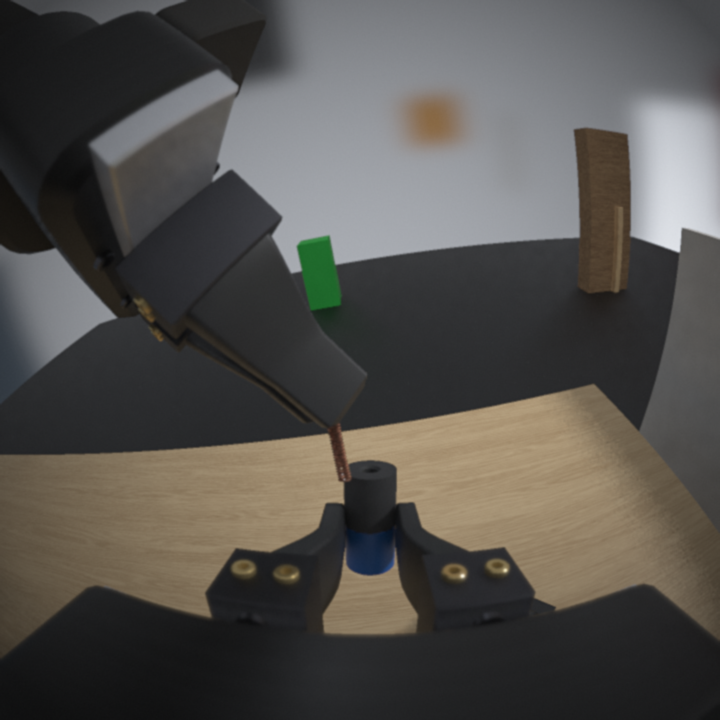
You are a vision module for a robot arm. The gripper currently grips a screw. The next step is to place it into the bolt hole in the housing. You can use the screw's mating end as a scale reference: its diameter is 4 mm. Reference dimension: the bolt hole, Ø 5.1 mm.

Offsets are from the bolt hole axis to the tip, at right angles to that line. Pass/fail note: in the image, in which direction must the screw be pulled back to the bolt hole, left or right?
Right
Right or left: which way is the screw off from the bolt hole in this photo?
It's off to the left.
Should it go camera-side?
No.
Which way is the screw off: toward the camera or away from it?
Toward the camera, 9.7 mm.
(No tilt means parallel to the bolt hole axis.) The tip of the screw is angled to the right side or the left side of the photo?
It is angled to the right side.
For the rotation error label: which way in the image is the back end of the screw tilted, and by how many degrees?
Left, 10°
